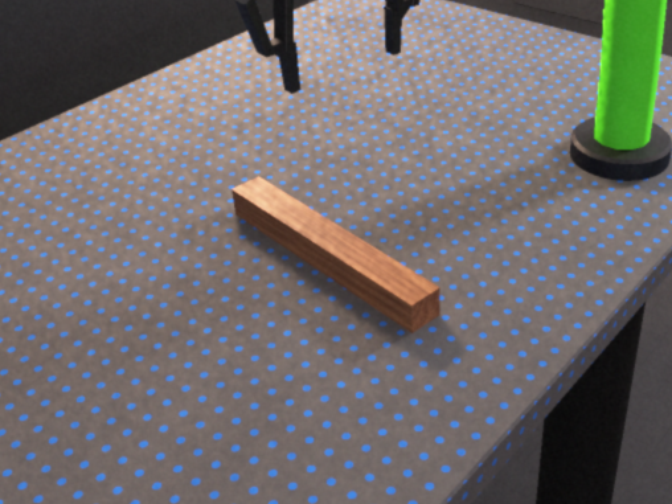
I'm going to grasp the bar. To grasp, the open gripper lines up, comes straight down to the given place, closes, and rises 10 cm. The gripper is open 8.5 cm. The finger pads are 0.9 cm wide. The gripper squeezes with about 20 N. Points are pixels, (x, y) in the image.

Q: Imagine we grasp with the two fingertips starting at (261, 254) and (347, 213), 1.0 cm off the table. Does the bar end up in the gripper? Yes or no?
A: Yes
